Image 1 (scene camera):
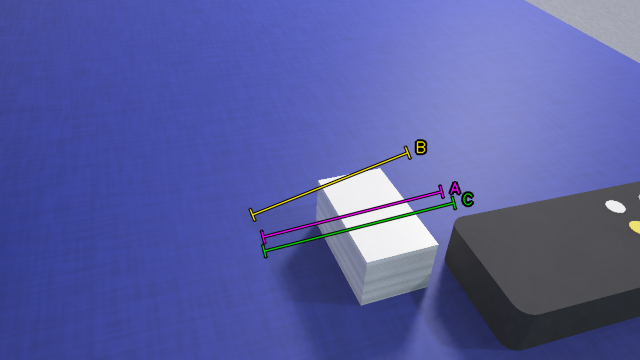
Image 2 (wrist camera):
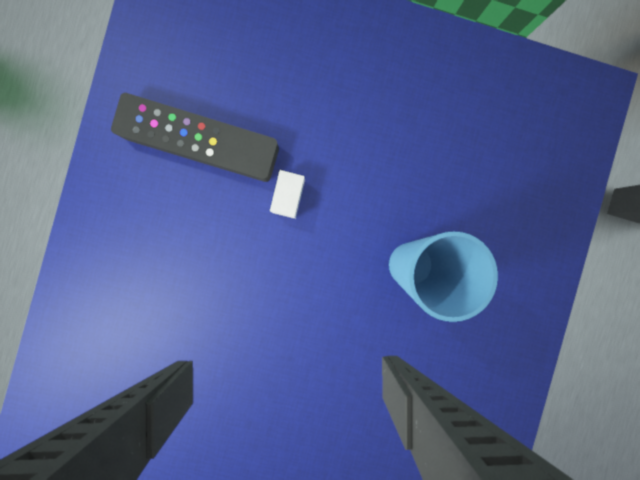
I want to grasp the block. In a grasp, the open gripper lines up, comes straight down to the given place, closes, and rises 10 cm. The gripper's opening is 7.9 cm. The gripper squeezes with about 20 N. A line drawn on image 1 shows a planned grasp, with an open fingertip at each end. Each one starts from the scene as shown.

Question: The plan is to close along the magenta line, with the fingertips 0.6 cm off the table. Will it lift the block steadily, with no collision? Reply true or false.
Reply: true

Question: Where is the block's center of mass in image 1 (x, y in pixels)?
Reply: (371, 232)

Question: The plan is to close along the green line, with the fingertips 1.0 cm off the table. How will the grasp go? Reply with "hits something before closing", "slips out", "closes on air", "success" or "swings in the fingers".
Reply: success
